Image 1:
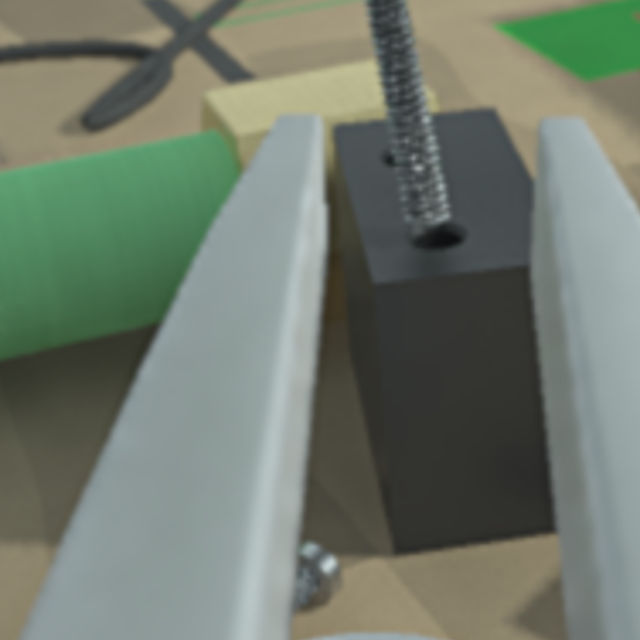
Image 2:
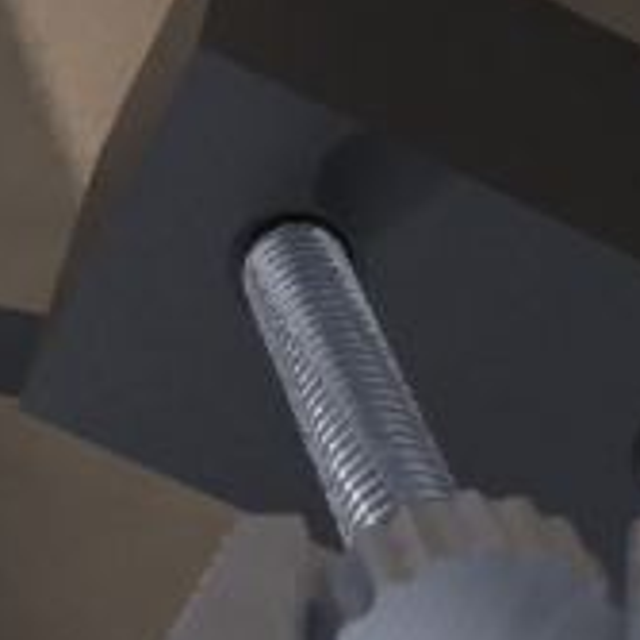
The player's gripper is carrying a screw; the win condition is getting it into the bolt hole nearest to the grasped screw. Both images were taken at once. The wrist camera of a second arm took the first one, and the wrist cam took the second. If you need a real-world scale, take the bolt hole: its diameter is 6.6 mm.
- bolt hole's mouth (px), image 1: [436, 235]
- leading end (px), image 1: [428, 220]
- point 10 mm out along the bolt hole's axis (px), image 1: [432, 165]
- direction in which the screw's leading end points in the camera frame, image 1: [0.18, 0.97, 0.15]
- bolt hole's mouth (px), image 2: [298, 269]
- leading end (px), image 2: [293, 269]
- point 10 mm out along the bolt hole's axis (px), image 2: [288, 346]
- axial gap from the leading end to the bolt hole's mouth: 2.7 mm
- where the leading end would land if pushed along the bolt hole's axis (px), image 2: [296, 249]
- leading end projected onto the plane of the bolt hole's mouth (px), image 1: [429, 239]
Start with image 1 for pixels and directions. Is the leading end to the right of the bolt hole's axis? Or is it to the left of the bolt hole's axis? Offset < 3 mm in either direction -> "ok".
ok
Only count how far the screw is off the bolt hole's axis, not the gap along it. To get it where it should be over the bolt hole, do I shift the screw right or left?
right
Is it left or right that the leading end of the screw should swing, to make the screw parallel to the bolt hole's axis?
left
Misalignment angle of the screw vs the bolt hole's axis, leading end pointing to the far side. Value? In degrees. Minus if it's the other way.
-11
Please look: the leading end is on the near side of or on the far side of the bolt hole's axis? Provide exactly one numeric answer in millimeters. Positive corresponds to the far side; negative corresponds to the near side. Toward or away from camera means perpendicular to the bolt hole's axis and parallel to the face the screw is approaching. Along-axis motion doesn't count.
-0.8
